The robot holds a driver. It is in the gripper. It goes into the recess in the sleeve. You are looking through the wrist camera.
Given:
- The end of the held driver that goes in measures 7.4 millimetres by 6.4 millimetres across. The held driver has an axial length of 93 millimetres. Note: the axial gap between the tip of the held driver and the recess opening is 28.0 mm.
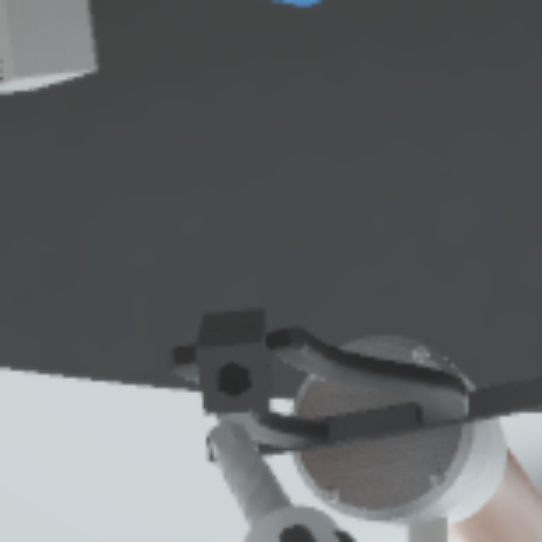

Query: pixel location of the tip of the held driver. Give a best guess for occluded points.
(226, 436)
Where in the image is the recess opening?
(233, 379)
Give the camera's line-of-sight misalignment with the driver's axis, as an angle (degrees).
24.9°
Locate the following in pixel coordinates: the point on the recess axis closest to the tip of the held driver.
(226, 435)
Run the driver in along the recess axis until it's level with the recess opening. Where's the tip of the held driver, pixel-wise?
(233, 380)
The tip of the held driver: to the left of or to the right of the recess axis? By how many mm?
right, 0.1 mm
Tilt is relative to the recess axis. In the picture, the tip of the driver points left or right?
left
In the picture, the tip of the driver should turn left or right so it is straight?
right
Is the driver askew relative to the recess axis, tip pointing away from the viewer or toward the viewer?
away
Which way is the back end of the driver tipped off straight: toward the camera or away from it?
The back end is tipped toward the camera.
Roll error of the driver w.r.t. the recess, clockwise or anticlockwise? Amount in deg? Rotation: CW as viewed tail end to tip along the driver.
0.0°
